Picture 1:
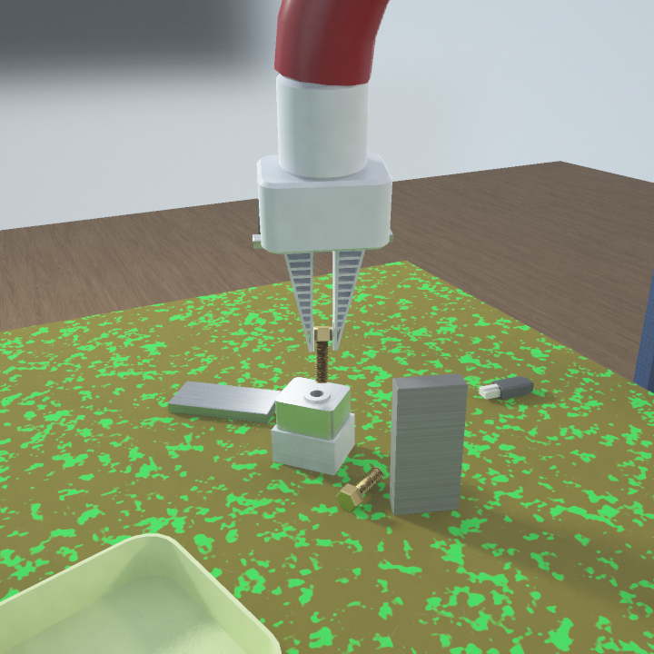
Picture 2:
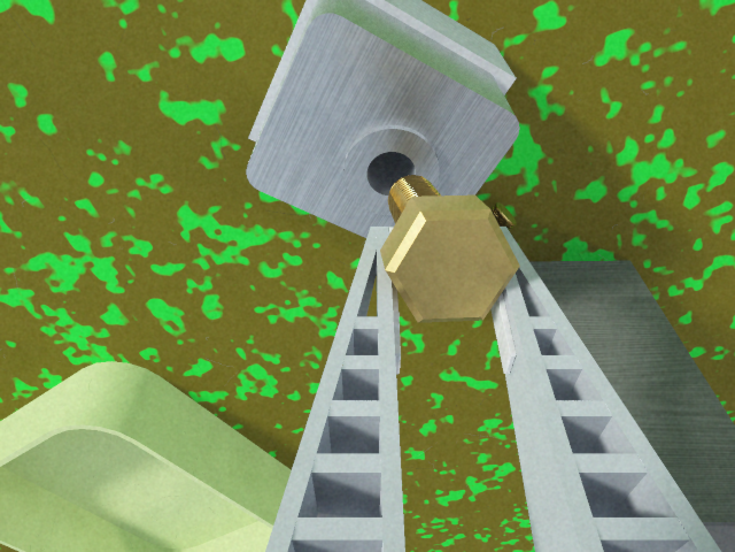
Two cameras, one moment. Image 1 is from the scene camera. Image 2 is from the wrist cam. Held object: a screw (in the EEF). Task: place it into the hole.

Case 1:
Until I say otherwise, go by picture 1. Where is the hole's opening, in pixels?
[316, 393]
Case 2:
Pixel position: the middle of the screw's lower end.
[321, 382]
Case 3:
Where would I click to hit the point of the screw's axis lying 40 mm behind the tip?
[322, 329]
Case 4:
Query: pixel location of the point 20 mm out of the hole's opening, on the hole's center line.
[316, 369]
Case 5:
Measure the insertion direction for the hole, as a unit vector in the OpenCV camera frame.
[0.01, 0.91, 0.41]
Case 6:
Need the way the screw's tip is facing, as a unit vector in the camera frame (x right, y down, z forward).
[-0.01, 0.99, 0.12]
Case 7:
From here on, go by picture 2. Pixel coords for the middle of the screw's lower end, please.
[411, 198]
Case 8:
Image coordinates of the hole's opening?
[391, 174]
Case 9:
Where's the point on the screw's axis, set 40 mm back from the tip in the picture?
[452, 266]
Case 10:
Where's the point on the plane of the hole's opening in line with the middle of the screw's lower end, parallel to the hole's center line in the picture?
[409, 176]
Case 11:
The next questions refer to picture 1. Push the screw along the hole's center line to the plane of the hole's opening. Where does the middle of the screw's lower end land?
[322, 393]
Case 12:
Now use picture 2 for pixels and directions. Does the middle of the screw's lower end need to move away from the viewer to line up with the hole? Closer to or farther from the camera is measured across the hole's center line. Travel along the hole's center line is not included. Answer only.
no
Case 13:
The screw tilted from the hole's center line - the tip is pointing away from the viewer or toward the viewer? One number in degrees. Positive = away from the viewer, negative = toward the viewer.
+16
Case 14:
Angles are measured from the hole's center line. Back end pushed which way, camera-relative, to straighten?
Away from the camera.
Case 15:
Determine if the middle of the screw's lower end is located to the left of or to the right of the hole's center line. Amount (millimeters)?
right, 3.7 mm
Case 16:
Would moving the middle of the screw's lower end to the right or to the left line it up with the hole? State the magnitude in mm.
left, 3.7 mm
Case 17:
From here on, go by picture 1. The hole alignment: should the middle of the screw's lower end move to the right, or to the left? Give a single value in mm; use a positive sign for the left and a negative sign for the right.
+3.8
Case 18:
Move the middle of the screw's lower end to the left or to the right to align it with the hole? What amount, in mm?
left, 3.8 mm
